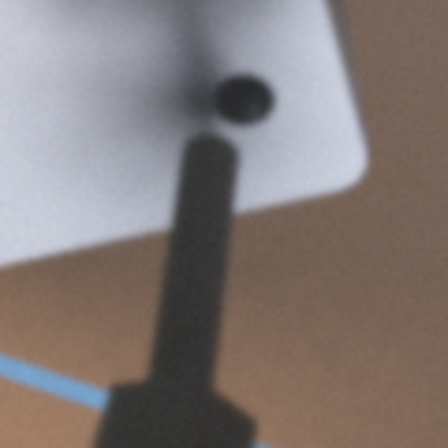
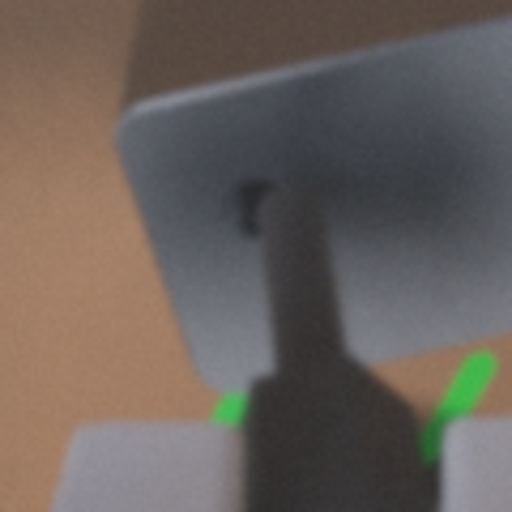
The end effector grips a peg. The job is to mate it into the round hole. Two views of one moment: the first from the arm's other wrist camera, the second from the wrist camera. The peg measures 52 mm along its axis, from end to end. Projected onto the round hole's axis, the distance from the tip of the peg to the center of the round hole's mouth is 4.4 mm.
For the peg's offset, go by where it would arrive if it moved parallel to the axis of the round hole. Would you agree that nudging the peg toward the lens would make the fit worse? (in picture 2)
Yes

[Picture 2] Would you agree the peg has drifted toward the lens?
Yes

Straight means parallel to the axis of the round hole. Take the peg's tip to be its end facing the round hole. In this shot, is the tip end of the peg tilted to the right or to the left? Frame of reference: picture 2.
It's tilted to the left.

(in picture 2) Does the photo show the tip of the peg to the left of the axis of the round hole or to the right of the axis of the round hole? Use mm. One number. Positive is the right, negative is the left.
2.8

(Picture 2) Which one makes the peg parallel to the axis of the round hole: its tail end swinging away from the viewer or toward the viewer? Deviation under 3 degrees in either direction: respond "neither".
Away

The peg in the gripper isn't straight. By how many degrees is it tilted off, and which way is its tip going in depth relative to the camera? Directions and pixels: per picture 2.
7.1°, tip away from the camera
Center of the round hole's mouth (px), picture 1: (243, 100)
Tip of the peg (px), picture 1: (210, 155)
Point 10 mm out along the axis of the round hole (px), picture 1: (246, 166)
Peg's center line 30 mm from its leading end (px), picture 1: (174, 431)
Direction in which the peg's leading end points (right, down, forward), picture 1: [0.09, -0.52, 0.85]
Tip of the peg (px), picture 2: (291, 212)
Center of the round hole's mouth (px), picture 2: (257, 209)
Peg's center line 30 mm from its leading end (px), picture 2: (321, 434)
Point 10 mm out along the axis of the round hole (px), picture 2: (251, 286)
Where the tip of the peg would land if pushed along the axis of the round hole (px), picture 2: (293, 180)
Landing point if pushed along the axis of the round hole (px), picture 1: (210, 127)

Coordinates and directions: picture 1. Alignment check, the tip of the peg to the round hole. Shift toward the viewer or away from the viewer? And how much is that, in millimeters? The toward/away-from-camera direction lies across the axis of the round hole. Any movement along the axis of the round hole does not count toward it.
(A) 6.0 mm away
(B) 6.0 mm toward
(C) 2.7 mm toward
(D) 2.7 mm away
C

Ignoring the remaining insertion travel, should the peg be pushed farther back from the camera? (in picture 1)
No.

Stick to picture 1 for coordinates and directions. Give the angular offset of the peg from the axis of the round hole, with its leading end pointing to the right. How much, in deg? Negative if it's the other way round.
5.6

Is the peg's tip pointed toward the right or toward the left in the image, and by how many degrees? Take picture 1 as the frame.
Toward the right, 5.6°

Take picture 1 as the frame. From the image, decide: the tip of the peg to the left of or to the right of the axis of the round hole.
Left
